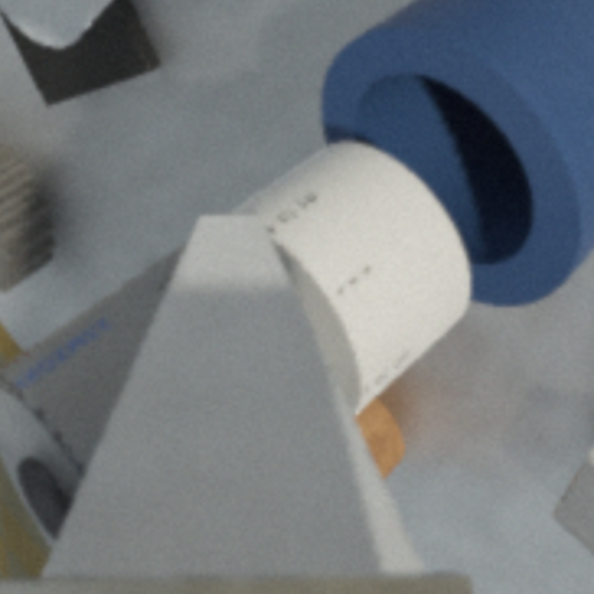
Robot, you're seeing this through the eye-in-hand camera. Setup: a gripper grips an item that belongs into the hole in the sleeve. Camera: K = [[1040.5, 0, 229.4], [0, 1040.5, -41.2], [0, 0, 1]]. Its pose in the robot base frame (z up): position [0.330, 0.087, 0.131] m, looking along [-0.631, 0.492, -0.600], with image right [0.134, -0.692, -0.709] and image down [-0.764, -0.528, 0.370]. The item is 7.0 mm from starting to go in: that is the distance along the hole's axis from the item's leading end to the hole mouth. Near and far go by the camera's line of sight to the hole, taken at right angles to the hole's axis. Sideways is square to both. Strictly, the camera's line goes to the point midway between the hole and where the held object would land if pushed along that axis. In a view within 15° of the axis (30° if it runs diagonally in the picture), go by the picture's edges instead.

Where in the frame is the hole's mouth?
[438, 170]

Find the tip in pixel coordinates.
[385, 234]

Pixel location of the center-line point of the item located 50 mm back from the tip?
[52, 497]

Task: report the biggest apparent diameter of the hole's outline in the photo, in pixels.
223 px

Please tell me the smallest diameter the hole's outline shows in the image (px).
137 px

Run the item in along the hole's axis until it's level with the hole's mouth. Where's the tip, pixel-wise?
[419, 205]

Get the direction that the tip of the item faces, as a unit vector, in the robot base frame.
[0.01, -0.03, -1.00]

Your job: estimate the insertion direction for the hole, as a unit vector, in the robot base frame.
[0.00, 0.00, -1.00]

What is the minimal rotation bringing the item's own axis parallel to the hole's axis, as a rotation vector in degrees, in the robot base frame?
[2, 1, 0]

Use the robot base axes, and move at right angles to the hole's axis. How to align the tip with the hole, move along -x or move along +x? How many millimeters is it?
+x, 7.7 mm

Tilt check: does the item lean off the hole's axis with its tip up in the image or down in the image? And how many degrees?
Down, 2°

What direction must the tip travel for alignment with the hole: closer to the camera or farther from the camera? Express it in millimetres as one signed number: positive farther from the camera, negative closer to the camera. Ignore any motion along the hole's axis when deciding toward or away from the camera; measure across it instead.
-7.5

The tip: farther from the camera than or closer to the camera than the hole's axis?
Farther
